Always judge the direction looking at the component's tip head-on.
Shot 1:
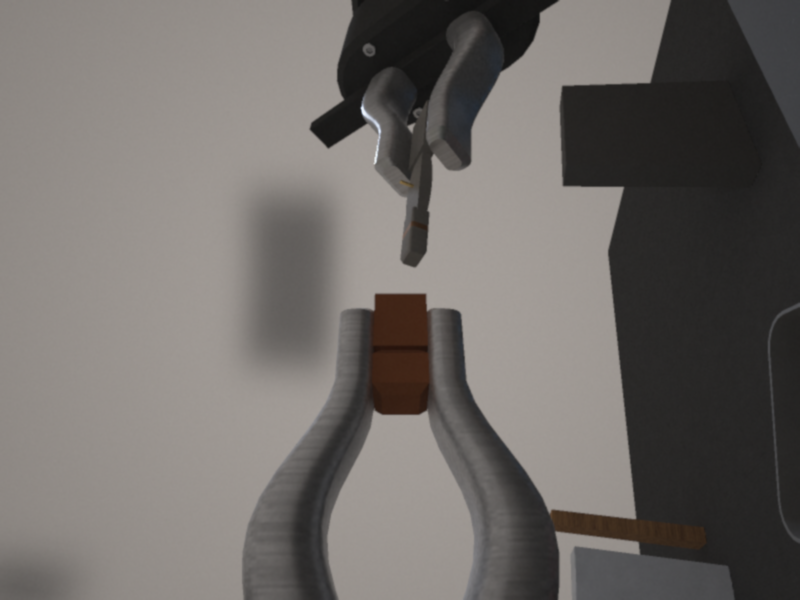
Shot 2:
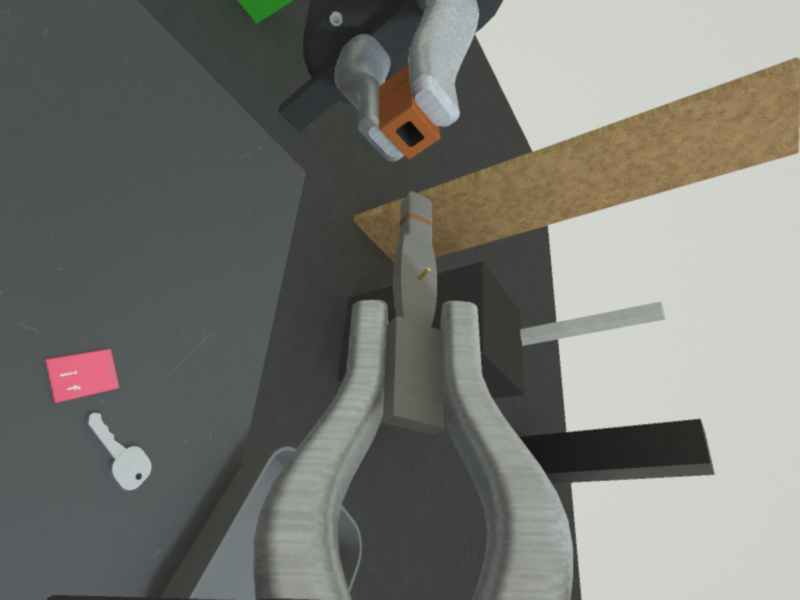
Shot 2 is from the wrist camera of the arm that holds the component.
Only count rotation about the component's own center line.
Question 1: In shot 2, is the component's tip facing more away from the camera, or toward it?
Away

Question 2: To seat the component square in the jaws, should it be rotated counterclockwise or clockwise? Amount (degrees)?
31° clockwise
